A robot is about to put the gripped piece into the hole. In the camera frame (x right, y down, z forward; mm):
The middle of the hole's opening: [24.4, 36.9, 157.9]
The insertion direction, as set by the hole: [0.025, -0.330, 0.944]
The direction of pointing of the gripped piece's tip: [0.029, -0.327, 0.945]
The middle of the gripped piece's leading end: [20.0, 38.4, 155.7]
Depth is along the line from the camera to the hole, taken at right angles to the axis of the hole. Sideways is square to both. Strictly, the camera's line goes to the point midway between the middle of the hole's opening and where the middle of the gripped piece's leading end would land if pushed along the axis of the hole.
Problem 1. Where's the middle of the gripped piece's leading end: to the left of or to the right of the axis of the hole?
left
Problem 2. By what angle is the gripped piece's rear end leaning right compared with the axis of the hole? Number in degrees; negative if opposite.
0
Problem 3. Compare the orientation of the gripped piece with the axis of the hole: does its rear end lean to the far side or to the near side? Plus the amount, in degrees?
0°
